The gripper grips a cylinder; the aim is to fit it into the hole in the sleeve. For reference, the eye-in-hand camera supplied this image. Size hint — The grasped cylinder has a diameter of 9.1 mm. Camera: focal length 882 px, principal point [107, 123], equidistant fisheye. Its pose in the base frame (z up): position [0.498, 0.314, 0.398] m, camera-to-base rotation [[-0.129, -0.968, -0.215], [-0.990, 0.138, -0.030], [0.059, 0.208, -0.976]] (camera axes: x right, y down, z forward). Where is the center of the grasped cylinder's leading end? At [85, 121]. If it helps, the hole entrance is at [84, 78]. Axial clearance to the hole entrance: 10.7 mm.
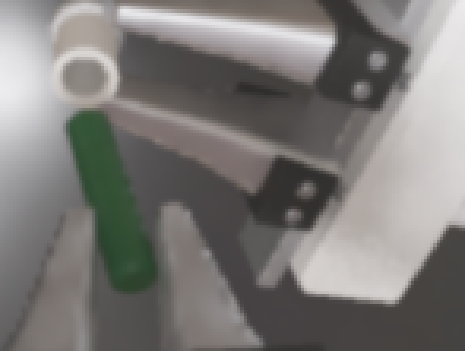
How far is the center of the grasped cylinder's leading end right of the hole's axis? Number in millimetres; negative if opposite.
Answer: 1
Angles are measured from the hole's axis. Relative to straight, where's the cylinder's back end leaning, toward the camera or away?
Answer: It's leaning away from the camera.
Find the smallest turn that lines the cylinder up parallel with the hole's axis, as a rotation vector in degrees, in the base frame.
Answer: [-11, 14, -5]
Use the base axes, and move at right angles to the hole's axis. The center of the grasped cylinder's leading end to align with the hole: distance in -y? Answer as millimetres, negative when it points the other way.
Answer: 0
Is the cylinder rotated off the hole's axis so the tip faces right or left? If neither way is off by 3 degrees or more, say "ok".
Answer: left
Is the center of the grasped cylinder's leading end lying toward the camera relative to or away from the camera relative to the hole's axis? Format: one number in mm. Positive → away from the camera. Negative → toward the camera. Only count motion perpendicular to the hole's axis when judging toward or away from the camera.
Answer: 4
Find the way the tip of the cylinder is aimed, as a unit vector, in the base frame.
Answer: [0.55, 0.11, -0.83]
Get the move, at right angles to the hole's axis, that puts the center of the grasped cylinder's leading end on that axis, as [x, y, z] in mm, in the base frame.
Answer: [3.6, 0.1, 1.3]
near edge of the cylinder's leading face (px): [87, 108]
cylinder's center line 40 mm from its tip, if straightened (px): [82, 249]
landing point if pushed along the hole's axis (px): [86, 94]
